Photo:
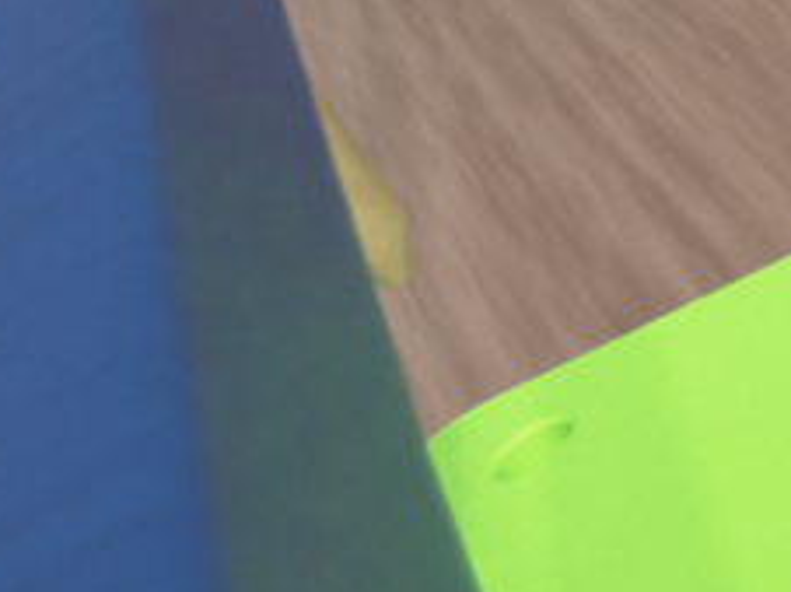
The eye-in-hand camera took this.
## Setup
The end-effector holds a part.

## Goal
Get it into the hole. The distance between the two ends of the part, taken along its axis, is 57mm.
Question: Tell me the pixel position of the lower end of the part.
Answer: [397, 280]
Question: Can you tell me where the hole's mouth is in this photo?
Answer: [530, 447]
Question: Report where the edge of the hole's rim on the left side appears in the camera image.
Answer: [491, 474]
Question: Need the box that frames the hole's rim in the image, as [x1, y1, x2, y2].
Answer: [490, 417, 570, 478]
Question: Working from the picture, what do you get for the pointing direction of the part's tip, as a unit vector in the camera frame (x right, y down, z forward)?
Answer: [0.57, 0.82, 0.06]
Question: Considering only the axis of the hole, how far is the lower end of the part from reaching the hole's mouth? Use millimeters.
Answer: 10.0 mm
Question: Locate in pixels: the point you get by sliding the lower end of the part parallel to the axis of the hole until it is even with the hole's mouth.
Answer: [517, 454]
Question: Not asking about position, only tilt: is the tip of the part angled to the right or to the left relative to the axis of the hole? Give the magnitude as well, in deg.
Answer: 0°
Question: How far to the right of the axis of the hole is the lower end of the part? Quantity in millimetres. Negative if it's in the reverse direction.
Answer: -0.7
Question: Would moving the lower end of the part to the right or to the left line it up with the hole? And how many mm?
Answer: right, 0.7 mm
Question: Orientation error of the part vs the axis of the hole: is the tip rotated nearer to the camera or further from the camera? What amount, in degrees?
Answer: nearer, 3°
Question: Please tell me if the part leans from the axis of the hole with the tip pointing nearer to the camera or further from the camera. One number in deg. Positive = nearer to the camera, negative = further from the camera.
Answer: 3
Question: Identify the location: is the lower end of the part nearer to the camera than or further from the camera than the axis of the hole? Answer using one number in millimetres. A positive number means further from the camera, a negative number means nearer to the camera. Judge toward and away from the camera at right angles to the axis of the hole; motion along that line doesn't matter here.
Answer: 0.1
